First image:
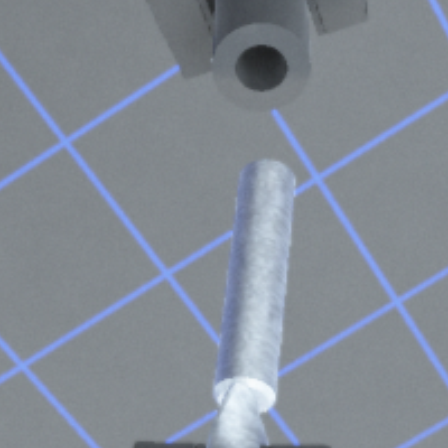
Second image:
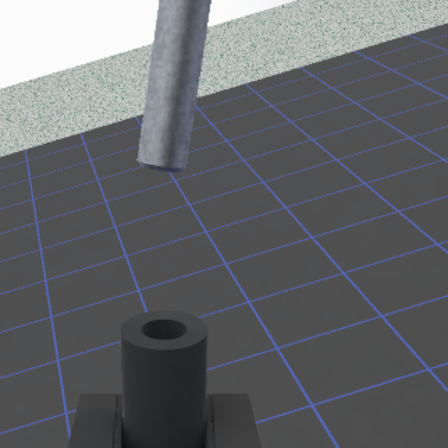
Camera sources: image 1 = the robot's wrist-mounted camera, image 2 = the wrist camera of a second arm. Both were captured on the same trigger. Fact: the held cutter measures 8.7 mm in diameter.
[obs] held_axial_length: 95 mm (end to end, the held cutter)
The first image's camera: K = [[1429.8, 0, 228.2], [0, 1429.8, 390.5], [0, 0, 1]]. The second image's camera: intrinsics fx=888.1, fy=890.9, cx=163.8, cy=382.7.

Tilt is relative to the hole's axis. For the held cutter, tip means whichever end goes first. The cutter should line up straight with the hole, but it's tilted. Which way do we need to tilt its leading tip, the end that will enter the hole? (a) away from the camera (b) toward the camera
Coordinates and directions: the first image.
a

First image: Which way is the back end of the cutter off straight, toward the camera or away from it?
Away from the camera, by 12°.

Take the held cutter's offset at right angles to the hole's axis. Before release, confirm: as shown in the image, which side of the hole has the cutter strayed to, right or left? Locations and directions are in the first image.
Right

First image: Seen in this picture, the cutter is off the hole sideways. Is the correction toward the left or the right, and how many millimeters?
Toward the left, 1 mm

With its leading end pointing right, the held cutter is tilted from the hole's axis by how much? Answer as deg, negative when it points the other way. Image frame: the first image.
+5

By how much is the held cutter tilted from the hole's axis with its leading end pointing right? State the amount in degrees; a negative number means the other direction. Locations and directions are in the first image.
+5

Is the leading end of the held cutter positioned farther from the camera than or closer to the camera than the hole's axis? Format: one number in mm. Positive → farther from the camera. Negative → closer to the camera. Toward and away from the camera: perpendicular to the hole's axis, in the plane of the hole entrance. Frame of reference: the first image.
+1

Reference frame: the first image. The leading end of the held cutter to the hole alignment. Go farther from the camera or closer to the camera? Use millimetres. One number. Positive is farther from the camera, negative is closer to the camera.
-1
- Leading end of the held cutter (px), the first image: (267, 175)
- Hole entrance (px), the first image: (261, 68)
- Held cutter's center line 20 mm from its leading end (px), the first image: (257, 274)
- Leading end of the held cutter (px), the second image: (161, 168)
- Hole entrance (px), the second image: (164, 329)
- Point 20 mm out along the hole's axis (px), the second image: (164, 229)
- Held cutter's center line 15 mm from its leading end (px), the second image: (173, 79)
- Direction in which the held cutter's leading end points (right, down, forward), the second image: [-0.15, 0.93, 0.33]
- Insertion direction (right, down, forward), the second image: [0.00, 0.87, 0.50]
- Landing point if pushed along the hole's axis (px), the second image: (161, 326)
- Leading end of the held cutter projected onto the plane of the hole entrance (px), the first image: (266, 74)
